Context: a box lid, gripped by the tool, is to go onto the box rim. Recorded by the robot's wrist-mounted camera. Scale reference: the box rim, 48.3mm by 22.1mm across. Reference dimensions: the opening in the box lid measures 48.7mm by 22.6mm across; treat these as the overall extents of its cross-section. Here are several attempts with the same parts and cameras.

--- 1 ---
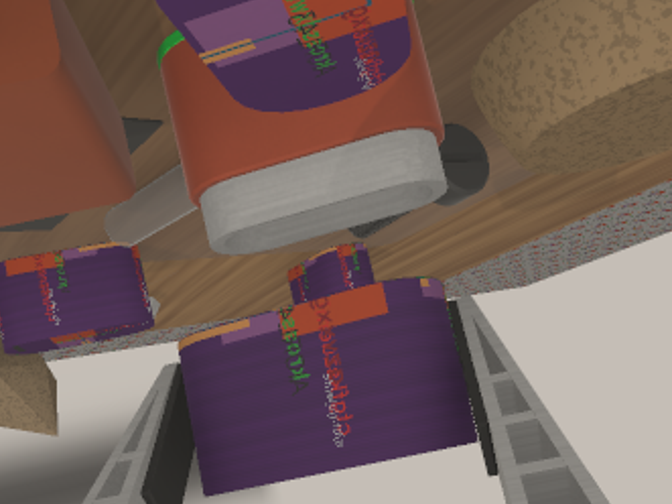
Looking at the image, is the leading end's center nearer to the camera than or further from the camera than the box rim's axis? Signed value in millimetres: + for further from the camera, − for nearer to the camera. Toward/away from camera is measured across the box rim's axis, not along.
-3.6
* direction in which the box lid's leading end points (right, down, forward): [-0.20, -0.97, 0.13]
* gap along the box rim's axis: 18.3 mm

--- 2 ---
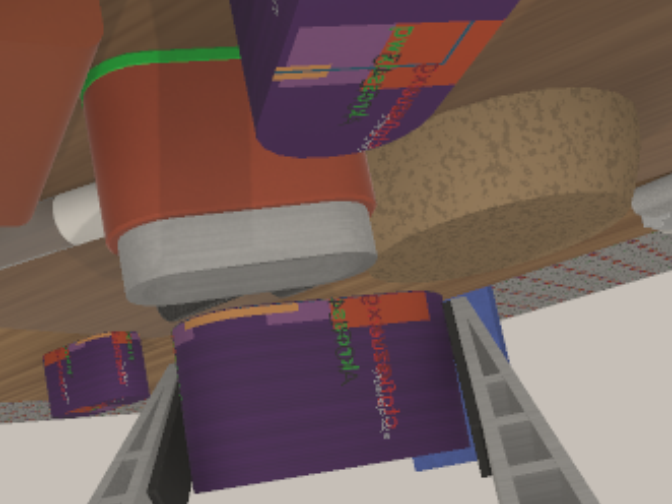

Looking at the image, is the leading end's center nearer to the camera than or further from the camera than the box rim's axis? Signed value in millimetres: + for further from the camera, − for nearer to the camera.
2.1
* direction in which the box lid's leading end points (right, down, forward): [-0.16, -0.98, 0.13]
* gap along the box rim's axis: 8.4 mm

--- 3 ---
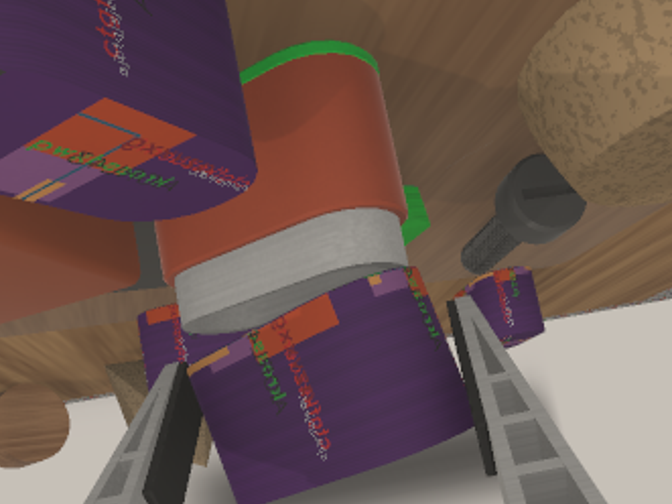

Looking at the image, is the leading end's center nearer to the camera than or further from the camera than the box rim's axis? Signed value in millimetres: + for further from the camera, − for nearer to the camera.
0.0
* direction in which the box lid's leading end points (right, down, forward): [-0.37, -0.93, 0.06]
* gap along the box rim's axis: 4.0 mm

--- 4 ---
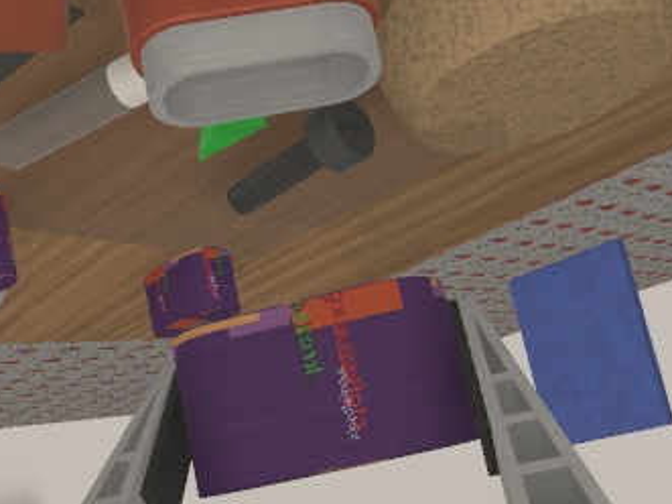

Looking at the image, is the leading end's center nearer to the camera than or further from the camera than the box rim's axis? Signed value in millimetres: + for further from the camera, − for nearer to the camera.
-2.4
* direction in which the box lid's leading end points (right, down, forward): [-0.20, -0.97, 0.16]
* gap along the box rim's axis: 48.8 mm
